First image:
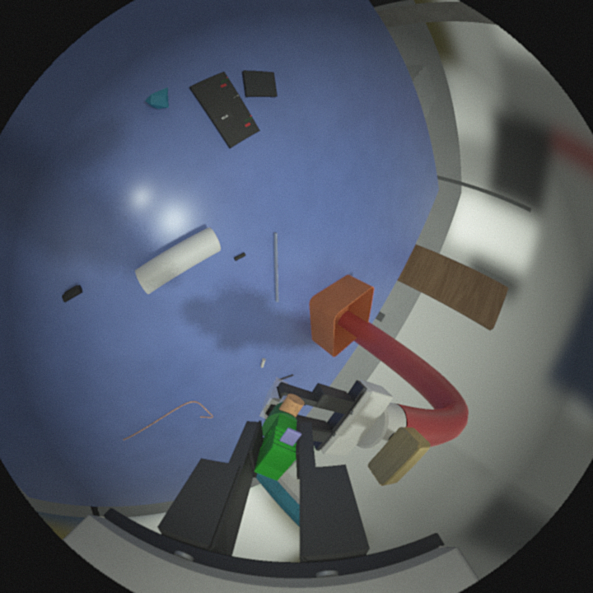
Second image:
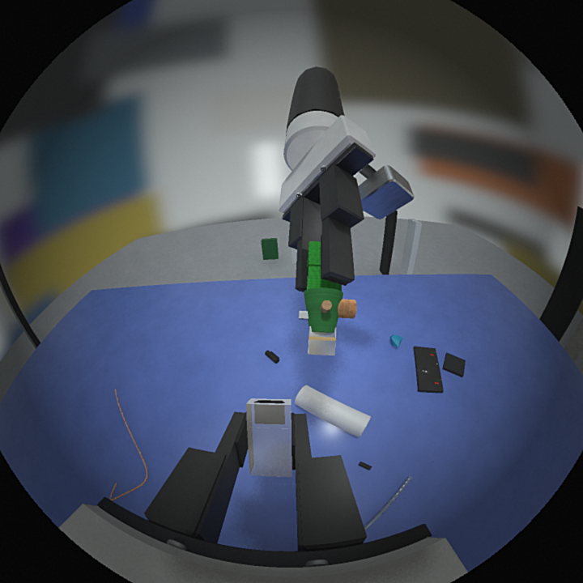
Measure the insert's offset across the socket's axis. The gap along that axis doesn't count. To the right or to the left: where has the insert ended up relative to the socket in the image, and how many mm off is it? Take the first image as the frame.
To the right, 7.8 mm
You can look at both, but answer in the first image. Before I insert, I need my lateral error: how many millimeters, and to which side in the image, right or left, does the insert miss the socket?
7.8 mm, right
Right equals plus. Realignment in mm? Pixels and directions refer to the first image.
-7.8 mm
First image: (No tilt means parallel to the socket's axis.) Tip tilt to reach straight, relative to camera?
5° toward the camera.
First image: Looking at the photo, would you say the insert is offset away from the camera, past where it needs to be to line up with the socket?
No
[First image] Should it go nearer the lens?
No
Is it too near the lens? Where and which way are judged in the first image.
Yes
